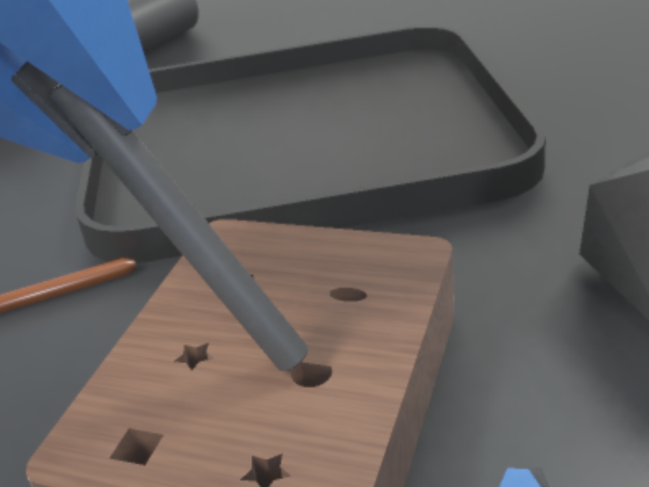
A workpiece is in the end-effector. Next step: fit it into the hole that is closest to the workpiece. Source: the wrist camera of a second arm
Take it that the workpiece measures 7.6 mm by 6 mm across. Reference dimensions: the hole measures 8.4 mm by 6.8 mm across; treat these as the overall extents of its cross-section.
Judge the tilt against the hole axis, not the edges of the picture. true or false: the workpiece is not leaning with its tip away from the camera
true
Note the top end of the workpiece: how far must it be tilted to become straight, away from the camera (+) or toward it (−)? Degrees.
-14°
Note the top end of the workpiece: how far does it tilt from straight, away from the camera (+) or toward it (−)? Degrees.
14°
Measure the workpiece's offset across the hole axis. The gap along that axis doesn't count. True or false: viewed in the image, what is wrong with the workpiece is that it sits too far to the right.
False
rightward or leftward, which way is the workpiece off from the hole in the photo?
leftward
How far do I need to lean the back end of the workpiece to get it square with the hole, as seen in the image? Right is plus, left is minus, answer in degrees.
27°
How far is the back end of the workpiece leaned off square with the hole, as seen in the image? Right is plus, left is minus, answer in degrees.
-27°
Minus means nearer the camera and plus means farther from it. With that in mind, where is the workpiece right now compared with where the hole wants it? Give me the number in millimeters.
+2 mm
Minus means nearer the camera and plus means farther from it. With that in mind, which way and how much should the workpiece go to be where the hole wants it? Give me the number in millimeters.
-2 mm
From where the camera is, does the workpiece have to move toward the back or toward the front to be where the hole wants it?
front
